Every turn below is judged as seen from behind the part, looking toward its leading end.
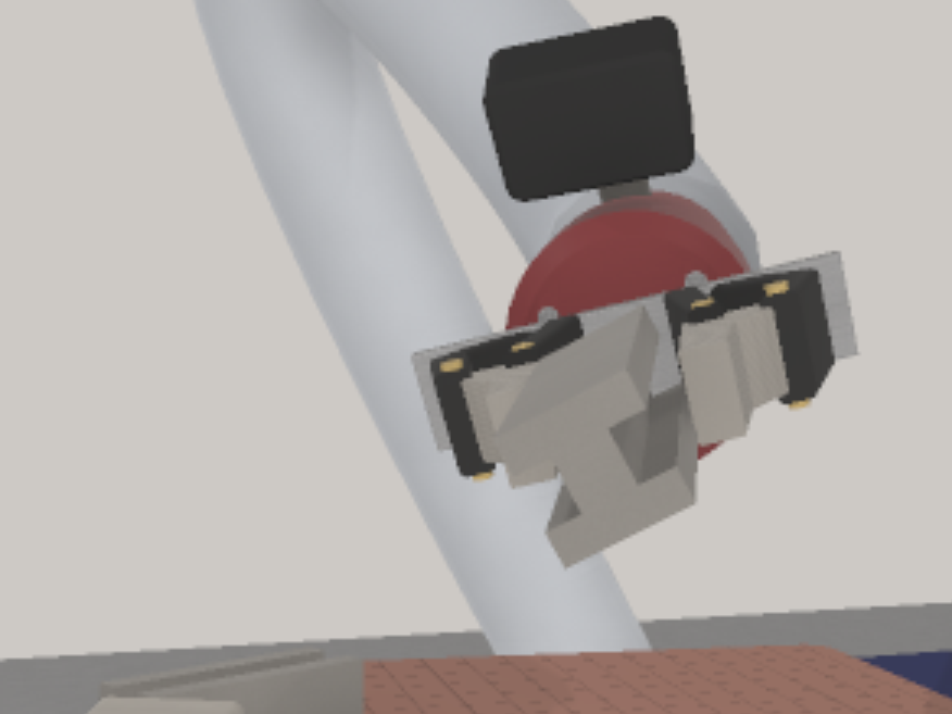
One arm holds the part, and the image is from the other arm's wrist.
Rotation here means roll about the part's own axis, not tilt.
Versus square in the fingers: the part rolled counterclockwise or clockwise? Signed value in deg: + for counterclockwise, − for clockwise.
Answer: -14.3
